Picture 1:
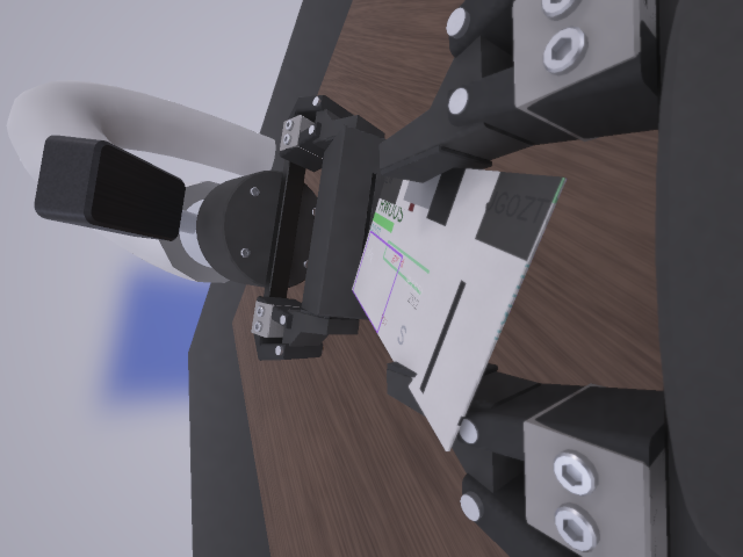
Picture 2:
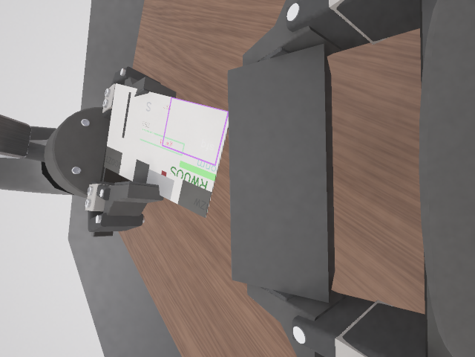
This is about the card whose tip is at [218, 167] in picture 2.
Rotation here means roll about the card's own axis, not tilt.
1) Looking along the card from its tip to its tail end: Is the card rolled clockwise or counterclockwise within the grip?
Counterclockwise
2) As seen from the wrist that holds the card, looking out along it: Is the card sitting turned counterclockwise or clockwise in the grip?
Clockwise
